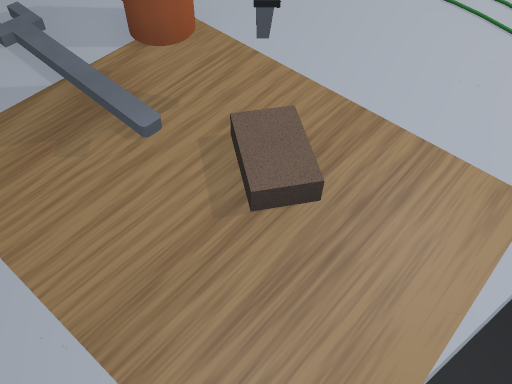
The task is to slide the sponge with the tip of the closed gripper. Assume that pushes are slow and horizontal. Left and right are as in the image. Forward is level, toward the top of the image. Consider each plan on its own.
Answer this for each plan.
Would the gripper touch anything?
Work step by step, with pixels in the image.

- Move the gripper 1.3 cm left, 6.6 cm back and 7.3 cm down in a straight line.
Path of the gripper's tip: (262, 35) to (246, 142)
Height above the table: 7.3 cm to 0.0 cm
After 6.7 cm, a finger hits the sponge at (258, 110).
Answer: Yes.

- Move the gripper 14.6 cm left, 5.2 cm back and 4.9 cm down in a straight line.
Path of the gripper's tip: (262, 35) to (104, 110)
Height above the table: 7.3 cm to 2.4 cm
Nothing is in the way.
Answer: No.

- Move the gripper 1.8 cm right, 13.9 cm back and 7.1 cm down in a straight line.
Path of the gripper's tip: (262, 35) to (282, 202)
Height above the table: 7.3 cm to 0.2 cm
After 10.5 cm, a finger hits the sponge at (269, 143).
Answer: Yes.
